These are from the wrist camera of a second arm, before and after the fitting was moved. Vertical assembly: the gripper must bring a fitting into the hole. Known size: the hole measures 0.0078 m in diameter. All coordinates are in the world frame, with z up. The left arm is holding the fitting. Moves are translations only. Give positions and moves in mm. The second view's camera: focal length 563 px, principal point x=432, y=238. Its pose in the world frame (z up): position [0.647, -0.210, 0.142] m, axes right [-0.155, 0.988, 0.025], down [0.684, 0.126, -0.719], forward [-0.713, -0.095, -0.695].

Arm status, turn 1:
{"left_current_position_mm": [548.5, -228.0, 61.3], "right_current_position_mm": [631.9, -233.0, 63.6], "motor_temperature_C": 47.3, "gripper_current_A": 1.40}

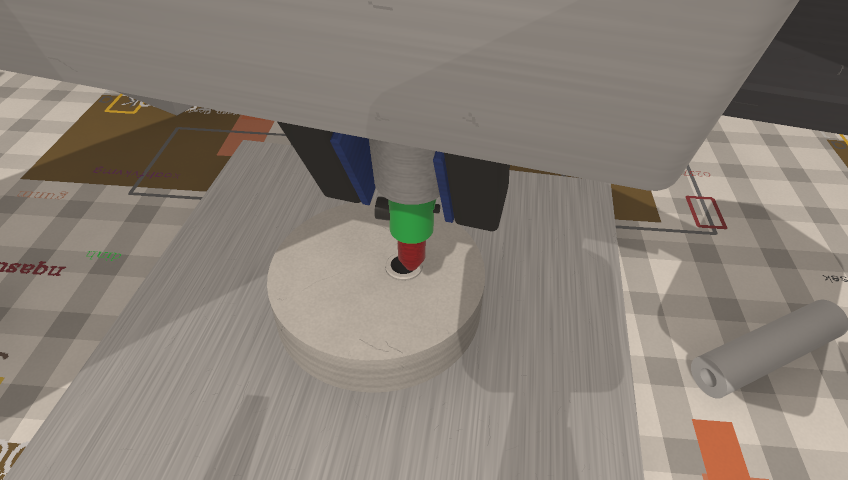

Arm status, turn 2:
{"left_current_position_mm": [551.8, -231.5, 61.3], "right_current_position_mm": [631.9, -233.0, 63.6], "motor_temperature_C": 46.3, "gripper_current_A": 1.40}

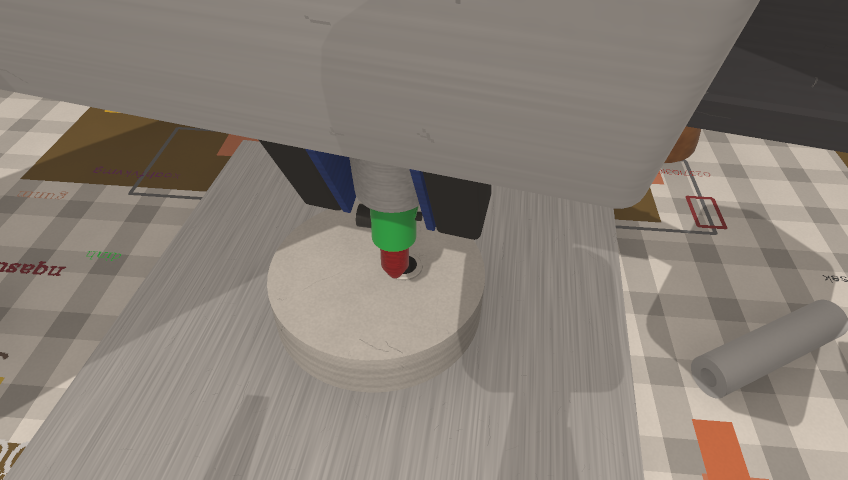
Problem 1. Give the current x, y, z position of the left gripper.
[551.8, -231.5, 61.3]

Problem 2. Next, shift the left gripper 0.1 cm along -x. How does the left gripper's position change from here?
[-1.0, 0.0, 0.0]
